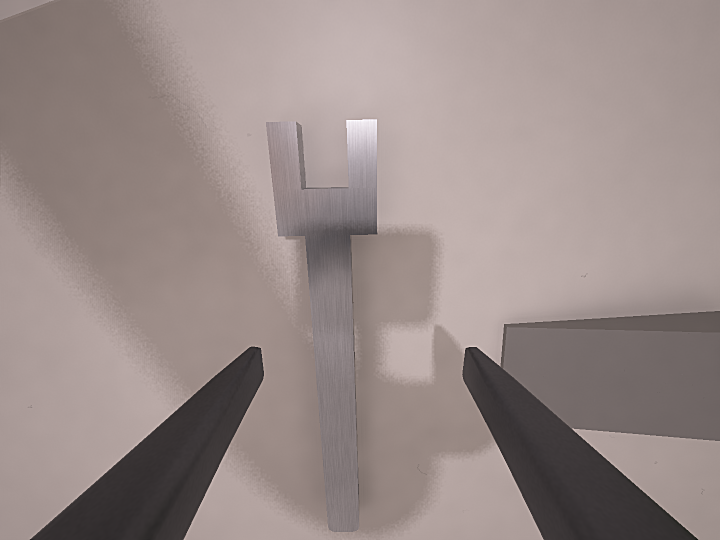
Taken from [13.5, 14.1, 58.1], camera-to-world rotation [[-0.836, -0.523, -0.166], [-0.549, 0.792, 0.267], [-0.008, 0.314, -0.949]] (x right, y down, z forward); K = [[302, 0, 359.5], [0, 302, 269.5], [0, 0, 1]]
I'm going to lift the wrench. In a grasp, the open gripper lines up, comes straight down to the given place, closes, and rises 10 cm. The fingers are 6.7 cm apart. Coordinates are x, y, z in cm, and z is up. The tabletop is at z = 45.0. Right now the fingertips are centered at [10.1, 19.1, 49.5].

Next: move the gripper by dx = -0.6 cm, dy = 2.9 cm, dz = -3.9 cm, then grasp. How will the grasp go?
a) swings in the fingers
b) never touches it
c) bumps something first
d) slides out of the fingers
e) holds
e

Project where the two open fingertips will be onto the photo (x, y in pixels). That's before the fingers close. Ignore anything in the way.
[270, 361] and [409, 361]

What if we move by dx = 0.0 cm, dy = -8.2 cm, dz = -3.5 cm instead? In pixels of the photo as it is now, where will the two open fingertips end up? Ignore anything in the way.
[394, 147] and [575, 146]

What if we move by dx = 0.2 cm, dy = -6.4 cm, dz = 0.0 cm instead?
[364, 194] and [608, 193]

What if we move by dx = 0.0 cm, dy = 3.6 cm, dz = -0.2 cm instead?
[219, 427] and [399, 428]

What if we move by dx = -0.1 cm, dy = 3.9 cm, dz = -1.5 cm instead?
[232, 408] and [393, 408]

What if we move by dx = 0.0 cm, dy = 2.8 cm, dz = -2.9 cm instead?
[254, 366] and [402, 367]

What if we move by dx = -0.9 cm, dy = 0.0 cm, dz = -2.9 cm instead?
[302, 330] and [458, 330]

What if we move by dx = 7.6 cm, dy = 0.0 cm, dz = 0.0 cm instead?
[30, 239] and [260, 239]
